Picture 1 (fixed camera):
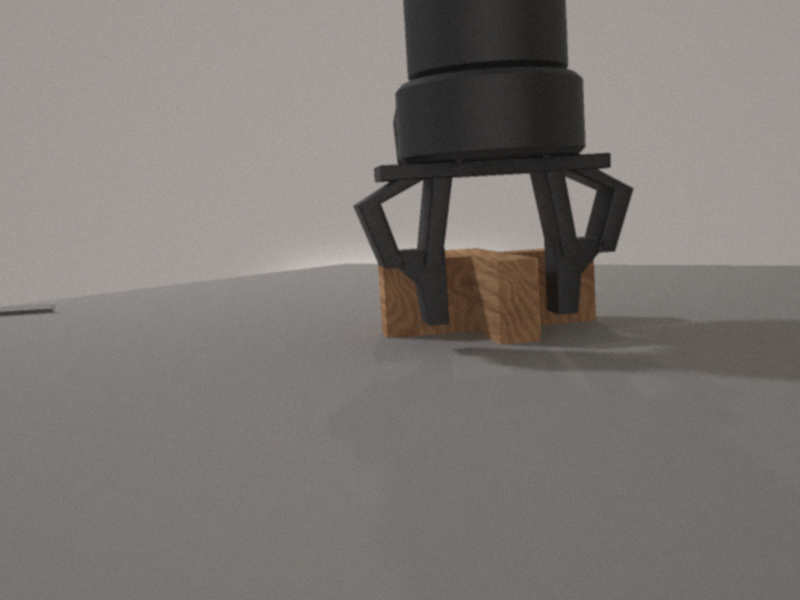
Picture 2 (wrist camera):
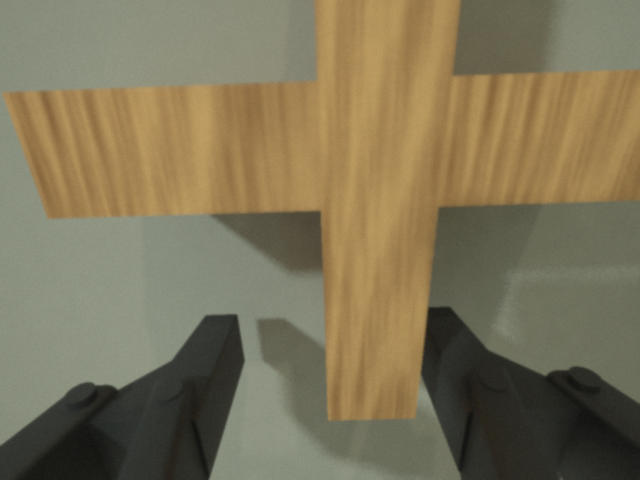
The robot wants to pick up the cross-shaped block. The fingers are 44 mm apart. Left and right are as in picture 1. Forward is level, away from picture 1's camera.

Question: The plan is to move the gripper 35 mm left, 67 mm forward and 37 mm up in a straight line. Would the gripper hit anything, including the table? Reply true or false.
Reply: true
